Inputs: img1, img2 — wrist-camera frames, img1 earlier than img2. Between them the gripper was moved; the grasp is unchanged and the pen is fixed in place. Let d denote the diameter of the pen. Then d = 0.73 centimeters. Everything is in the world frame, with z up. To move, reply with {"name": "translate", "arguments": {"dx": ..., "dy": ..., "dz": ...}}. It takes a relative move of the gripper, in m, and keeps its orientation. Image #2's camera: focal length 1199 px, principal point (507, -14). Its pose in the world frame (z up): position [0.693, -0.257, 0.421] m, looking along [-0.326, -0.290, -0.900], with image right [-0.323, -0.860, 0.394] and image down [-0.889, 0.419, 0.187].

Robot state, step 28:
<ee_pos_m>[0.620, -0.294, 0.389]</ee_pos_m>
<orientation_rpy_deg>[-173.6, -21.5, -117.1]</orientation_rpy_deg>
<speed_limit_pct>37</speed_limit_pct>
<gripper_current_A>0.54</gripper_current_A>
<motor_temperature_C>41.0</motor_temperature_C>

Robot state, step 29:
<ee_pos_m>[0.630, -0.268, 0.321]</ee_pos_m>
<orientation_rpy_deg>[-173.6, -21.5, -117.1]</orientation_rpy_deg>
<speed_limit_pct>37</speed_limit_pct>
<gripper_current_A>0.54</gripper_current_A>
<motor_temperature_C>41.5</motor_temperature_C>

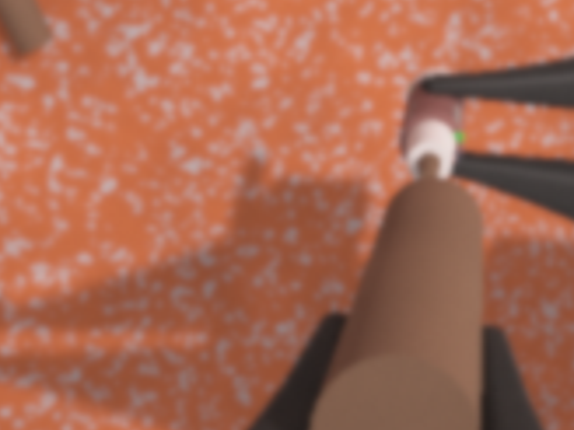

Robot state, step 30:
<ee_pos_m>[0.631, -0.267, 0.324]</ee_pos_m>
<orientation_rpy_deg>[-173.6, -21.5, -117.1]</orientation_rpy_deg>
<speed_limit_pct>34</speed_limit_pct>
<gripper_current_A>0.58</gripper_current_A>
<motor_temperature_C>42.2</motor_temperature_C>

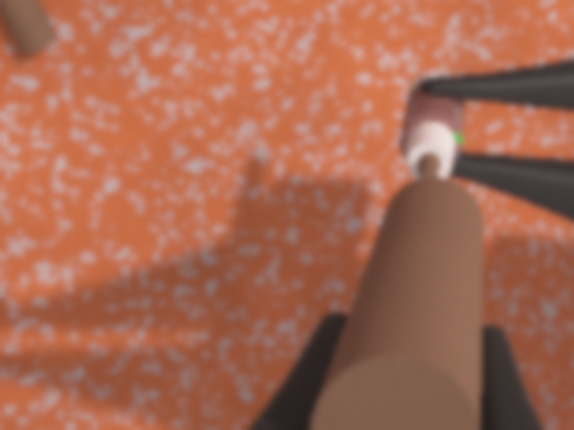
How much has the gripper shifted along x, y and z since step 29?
[0.001, 0.001, 0.003]
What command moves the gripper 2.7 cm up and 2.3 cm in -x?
{"name": "translate", "arguments": {"dx": -0.023, "dy": 0.000, "dz": 0.027}}
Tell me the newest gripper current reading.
0.58 A
